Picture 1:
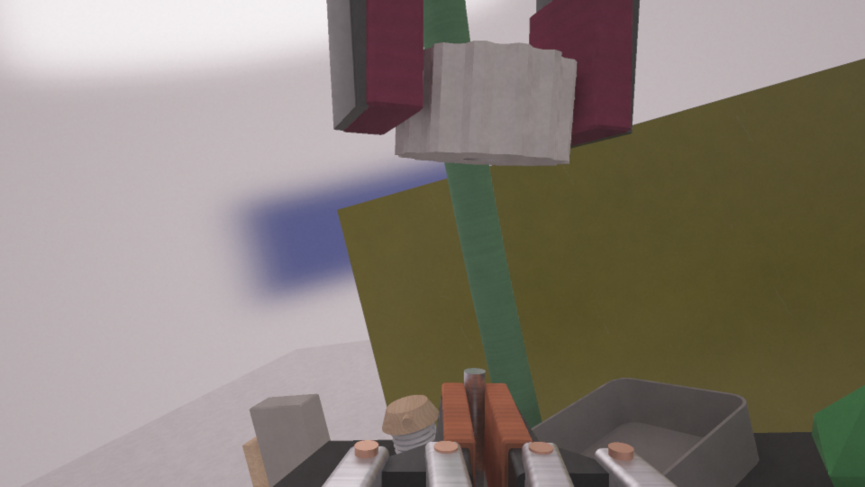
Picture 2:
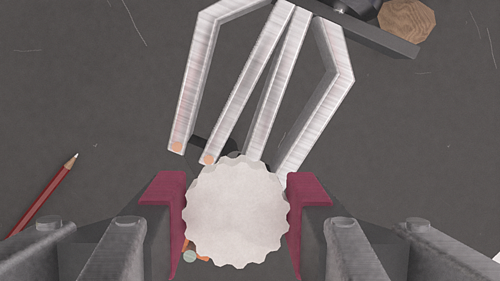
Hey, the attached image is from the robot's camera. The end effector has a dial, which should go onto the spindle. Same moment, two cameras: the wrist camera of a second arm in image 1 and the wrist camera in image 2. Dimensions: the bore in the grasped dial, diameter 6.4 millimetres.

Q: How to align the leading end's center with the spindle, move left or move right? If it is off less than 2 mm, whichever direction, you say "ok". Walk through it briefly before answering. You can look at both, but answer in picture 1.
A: Leading end at [480, 159], spindle at [474, 371]
Gap along the axis ≈ 51.8 mm
Pushed straight on, it lands at [478, 448]
Its miss has a component of 4.2 px right
Scale that way ≈ 4.36 px/mm
Offset = 4.2 / 4.36 = 1.0 mm
Final answer: ok
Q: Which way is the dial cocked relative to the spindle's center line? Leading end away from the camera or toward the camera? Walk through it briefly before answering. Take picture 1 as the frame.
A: Leading end at [480, 159]
10 mm back along its center line: [484, 102]
If it were straight, that would be at [481, 103]
The difference has a component of 1.1 px toward the camera
At about 1.48 px/mm, that's 1.1 / 1.48 = 0.7 mm
Its tail end leans asin(0.7 / 10) = 4° that way, so its leading end points away from the camera
Final answer: Away
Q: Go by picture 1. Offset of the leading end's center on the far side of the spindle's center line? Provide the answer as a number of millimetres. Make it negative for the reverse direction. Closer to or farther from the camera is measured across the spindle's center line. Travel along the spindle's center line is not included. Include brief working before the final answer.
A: Picture 1: leading end at [480, 159], spindle at [474, 371]
Picture 2: leading end at [236, 202], spindle at [189, 256]
Let g be the gap along the axis, d the offset away from picture 1's camera, and s the offset to the right in picture 1
s ≈ 1.0 mm
In picture 1 it looks 36.4 mm out along the axis: 0.96 g + 0.28 d = 36.4
In picture 2 it looks -19.2 mm out along the axis: 0.45 g + 0.87 d - 0.21 s = -19.2
Solving: g = 52.2 mm, d = -48.8 mm
Final answer: -48.8
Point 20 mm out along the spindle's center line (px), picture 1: [475, 299]
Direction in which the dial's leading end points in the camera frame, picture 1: [-0.05, 0.99, 0.11]
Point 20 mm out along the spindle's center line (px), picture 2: [184, 278]
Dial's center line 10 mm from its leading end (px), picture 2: [236, 210]
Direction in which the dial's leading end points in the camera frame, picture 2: [-0.02, -0.09, 1.00]
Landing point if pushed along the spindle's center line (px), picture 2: [237, 163]
